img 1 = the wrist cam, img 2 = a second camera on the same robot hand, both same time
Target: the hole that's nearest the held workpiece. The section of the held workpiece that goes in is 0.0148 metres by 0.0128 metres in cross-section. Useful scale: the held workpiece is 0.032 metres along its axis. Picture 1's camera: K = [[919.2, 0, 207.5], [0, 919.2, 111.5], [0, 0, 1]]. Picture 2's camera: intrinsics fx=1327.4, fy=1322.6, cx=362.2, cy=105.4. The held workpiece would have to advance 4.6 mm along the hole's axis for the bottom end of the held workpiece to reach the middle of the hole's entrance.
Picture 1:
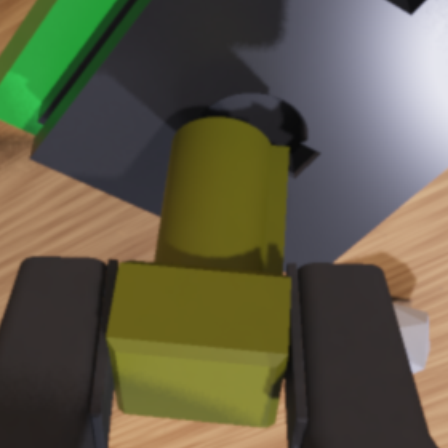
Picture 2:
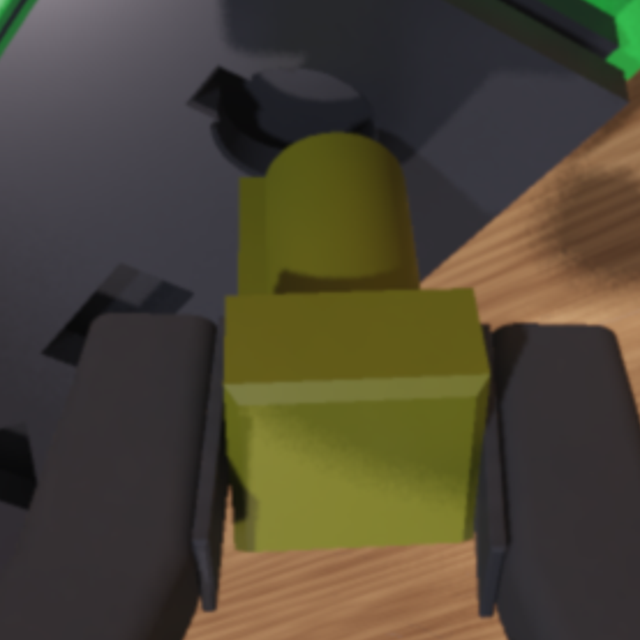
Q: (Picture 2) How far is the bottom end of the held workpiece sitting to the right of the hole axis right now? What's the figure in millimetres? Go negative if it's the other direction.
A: 3.9
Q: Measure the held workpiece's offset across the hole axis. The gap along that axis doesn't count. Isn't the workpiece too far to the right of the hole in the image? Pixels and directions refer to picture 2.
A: Yes
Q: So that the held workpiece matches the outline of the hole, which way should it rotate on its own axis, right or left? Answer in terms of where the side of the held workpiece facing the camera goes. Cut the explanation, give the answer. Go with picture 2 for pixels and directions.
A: right
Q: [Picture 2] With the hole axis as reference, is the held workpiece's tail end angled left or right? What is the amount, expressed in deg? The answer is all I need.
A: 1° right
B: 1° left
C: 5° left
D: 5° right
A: D
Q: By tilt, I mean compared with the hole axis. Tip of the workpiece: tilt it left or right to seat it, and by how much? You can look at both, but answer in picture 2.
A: Right by 5°
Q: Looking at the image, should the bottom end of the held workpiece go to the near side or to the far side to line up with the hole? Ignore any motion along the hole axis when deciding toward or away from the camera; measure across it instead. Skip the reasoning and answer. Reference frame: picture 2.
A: near side
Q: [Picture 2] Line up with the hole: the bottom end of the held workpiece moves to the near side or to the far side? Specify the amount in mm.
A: near side, 2.3 mm
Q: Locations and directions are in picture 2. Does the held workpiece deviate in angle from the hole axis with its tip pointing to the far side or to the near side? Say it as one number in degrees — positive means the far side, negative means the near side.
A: 9
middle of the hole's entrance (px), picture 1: (249, 137)
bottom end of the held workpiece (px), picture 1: (222, 147)
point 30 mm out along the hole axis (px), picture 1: (258, 327)
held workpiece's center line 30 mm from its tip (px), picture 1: (197, 370)
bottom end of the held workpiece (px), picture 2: (334, 186)
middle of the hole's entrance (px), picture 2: (294, 129)
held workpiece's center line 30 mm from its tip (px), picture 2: (354, 449)
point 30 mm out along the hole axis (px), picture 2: (269, 412)
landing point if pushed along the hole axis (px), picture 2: (336, 150)
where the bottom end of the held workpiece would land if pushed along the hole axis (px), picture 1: (221, 122)
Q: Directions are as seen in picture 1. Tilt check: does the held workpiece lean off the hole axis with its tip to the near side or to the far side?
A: near side
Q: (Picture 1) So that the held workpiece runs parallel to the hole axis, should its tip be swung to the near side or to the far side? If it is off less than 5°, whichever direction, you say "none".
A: far side
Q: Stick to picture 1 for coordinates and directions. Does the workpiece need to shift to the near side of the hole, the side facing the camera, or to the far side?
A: far
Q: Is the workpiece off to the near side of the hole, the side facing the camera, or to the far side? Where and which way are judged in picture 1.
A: near
